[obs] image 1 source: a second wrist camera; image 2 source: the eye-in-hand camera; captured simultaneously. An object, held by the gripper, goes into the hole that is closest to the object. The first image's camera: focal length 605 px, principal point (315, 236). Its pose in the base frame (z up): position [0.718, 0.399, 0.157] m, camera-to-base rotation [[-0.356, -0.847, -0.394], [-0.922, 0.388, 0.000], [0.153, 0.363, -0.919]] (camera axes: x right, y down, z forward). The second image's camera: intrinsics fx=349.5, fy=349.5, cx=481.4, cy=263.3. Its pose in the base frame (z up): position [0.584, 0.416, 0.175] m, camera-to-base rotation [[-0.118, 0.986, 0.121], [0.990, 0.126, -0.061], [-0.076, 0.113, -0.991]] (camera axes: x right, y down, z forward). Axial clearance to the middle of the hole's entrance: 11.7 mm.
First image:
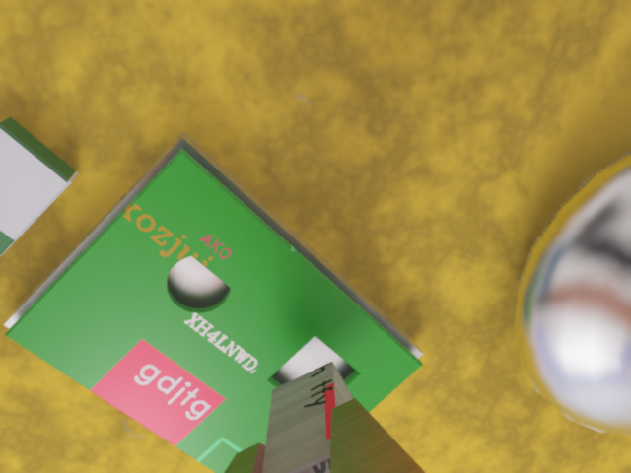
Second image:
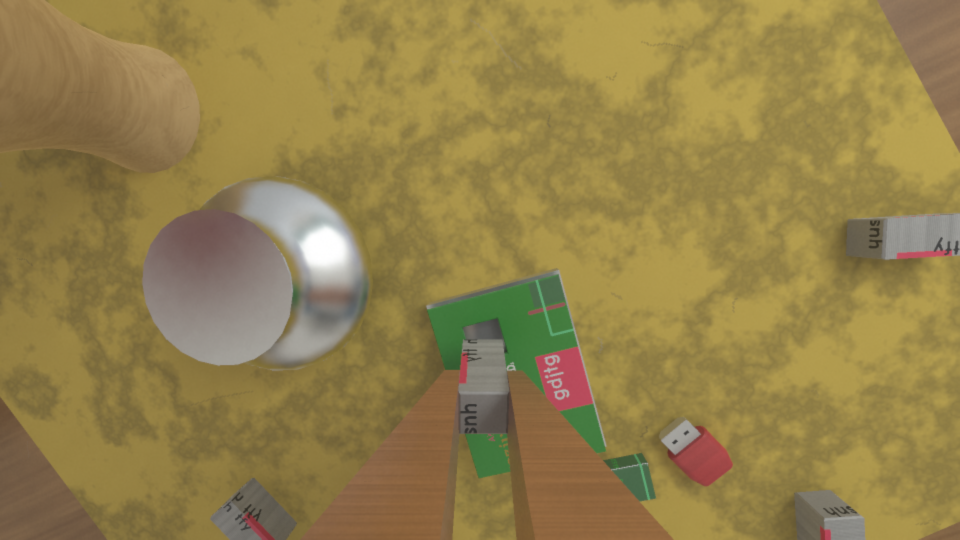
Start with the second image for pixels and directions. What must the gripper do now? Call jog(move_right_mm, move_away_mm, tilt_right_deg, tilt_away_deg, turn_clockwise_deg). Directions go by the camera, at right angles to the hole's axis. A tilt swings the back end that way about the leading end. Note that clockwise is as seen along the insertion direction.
jog(-0.5, -2.1, -6, -8, -17)
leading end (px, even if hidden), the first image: (317, 400)
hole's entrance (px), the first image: (314, 376)
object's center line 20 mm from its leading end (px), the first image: (319, 456)
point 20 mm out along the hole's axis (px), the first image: (329, 431)
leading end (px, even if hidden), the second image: (482, 356)
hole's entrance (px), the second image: (484, 340)
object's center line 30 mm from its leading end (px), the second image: (483, 409)
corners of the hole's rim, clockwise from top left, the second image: (461, 327), (497, 318), (507, 353), (472, 362)
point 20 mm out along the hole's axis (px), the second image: (480, 359)
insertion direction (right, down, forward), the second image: [0.08, -0.11, 0.99]
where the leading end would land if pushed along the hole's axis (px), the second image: (484, 345)
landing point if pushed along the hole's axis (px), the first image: (310, 370)
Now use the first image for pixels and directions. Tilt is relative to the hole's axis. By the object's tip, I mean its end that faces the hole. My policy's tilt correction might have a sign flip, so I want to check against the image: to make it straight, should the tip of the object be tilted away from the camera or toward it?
The tip should be tilted toward the camera.
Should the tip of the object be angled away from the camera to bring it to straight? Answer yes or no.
no
